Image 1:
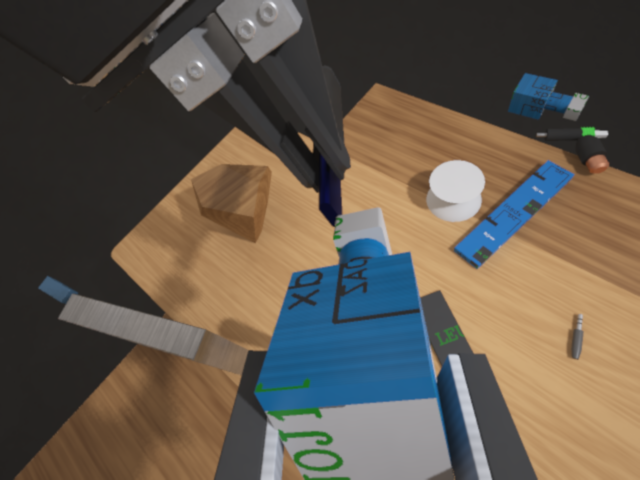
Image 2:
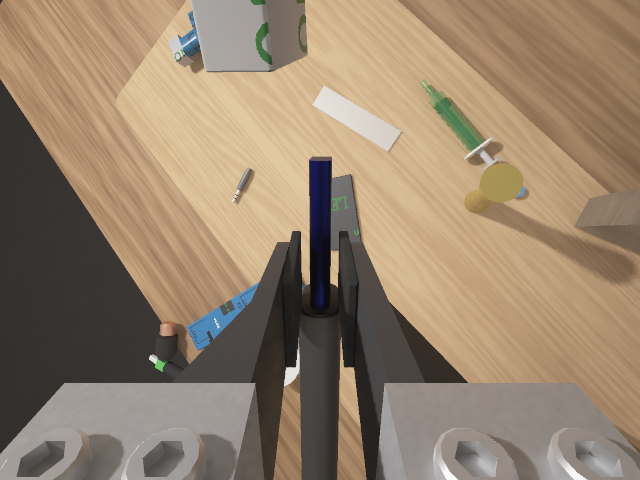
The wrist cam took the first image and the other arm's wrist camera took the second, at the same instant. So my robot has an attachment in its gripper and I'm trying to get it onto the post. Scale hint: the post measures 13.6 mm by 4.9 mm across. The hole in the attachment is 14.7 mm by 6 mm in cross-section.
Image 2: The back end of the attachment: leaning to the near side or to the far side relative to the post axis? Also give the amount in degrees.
Near side, 16 deg

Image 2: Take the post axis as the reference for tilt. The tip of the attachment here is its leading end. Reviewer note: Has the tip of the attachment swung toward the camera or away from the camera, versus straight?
The tip has swung 16° away from the camera.

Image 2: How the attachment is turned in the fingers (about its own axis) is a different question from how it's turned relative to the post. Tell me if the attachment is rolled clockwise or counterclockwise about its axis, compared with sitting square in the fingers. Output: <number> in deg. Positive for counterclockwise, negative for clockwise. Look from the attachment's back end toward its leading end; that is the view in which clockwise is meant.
+17

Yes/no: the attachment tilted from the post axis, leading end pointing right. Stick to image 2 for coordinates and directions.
Yes

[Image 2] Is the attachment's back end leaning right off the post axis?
No

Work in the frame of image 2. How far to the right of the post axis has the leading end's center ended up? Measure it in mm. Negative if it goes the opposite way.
-12.6

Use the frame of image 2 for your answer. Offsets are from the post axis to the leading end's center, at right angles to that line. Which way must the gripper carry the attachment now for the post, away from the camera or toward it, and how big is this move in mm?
Toward the camera, 1.6 mm.

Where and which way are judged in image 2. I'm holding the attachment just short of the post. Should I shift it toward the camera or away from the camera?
I should shift it toward the camera.

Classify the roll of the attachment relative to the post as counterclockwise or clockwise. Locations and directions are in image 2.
Clockwise

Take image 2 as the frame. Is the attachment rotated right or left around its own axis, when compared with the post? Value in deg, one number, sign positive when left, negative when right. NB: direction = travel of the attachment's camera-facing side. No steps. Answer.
+13
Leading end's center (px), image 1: (366, 242)
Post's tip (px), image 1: (331, 215)
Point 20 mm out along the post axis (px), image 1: (331, 256)
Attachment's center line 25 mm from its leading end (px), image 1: (365, 290)
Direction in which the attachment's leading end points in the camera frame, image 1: [0.12, -0.51, 0.85]
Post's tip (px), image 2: (321, 158)
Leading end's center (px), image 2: (261, 63)
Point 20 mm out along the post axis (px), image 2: (321, 60)
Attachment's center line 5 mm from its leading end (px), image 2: (258, 35)
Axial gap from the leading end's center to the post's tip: 19.5 mm
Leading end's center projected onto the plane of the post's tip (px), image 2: (265, 158)
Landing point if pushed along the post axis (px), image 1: (361, 202)
